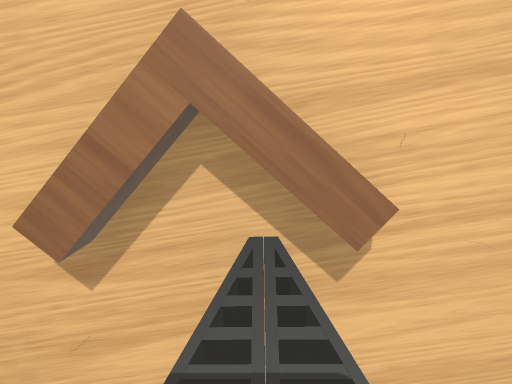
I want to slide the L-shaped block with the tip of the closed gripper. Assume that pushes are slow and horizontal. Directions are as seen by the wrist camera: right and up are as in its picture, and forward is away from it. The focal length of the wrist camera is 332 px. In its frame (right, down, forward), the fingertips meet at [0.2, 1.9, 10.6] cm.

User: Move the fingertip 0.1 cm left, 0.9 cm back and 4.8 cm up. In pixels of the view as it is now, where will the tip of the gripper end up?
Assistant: [260, 92]

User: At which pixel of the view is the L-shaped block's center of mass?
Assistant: [202, 148]

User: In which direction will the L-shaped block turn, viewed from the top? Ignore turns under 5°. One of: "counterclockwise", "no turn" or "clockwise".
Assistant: counterclockwise
